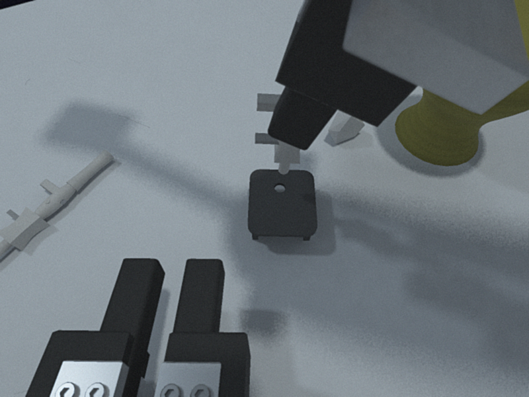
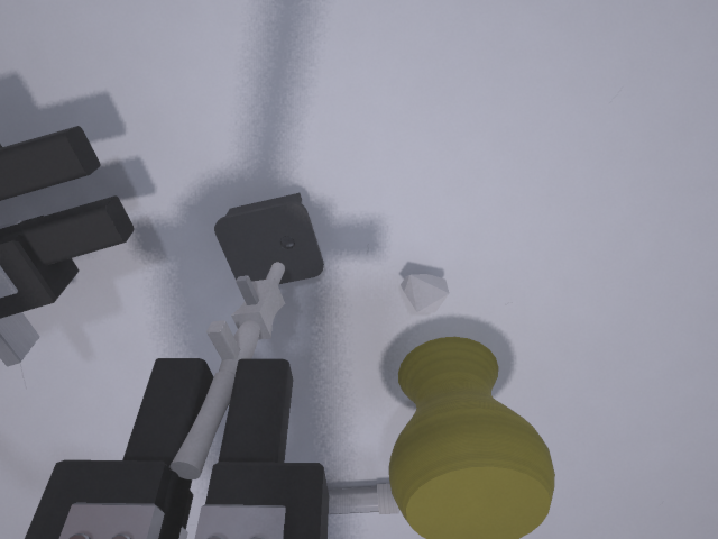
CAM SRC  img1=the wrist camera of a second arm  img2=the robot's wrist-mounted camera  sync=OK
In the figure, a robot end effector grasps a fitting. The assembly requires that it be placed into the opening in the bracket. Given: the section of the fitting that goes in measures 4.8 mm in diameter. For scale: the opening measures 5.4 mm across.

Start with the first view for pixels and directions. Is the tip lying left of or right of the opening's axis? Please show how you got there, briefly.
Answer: Tip at (283, 169), opening at (279, 187)
Gap along the axis ≈ 16.6 mm
Pushed straight in, it lands at (281, 189)
Its miss has a component of 1.5 px right
Scale that way ≈ 2.01 px/mm
Offset = 1.5 / 2.01 = 0.7 mm
So: Right
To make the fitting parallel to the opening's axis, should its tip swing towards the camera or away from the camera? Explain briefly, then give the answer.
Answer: Tip at (283, 169)
10 mm back along its center line: (285, 158)
If it were straight, that would be at (285, 156)
The difference has a component of 2.4 px towards the camera
At about 1.88 px/mm, that's 2.4 / 1.88 = 1.3 mm
Its tail end leans asin(1.3 / 10) = 7° that way, so its tip points away from the camera
So: Towards
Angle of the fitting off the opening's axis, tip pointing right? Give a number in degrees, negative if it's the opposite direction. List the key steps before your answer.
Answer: Tip at (283, 169)
10 mm back along its center line: (285, 158)
If it were straight, that would be at (285, 156)
The difference has a component of 1.2 px right
At about 2.35 px/mm, that's 1.2 / 2.35 = 0.5 mm
Its tail end leans asin(0.5 / 10) = 3° that way, so its tip points left
So: -3
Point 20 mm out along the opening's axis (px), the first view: (282, 163)
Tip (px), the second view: (278, 267)
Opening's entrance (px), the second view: (287, 243)
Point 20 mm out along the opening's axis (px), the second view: (279, 270)
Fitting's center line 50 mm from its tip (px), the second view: (229, 373)
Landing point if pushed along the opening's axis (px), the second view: (285, 245)
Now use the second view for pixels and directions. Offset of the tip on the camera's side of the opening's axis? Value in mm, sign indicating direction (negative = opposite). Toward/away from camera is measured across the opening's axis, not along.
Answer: -1.1
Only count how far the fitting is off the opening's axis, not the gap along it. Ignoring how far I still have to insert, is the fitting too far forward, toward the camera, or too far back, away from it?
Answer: It's too far back.
